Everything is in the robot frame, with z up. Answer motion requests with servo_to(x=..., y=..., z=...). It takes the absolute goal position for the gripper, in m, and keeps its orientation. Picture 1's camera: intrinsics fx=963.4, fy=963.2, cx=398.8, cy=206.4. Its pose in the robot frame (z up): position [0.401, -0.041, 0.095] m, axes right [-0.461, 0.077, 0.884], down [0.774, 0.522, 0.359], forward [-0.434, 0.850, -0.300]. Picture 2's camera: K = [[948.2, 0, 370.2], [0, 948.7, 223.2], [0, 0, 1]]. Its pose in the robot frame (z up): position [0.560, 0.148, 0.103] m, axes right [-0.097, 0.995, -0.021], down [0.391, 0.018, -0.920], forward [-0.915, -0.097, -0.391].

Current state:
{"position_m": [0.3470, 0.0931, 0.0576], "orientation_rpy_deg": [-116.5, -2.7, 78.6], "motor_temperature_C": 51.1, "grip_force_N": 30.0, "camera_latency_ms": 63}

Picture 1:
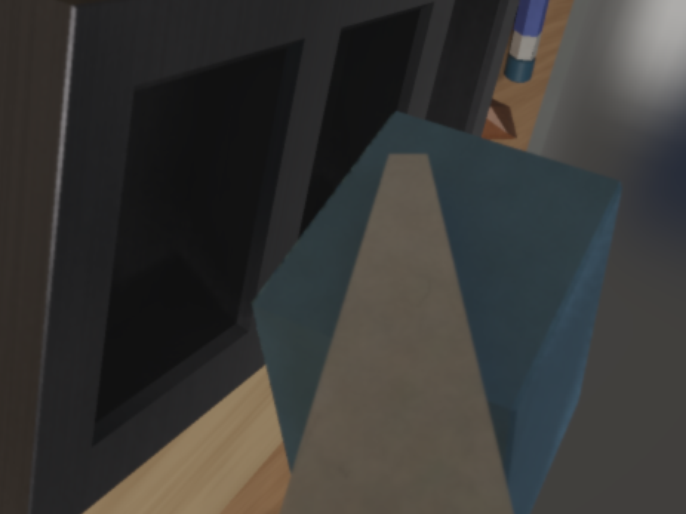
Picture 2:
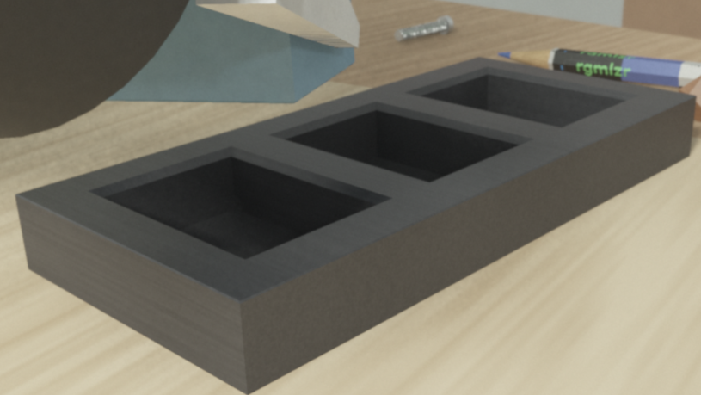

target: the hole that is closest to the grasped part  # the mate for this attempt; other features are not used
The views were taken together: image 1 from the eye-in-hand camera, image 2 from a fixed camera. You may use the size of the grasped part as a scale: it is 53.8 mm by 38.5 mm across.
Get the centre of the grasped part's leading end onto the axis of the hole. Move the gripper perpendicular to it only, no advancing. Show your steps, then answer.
Now at [0.3470, 0.0931, 0.0576]
Move by [-0.0042, 0.0017, 0.0000]
x: 0.3470 - 0.0042 = 0.3428
y: 0.0931 + 0.0017 = 0.0948
z: 0.0576 + 0.0000 = 0.0576
=> servo_to(x=0.3428, y=0.0948, z=0.0576)
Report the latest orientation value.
[-116.5, -2.7, 78.6]
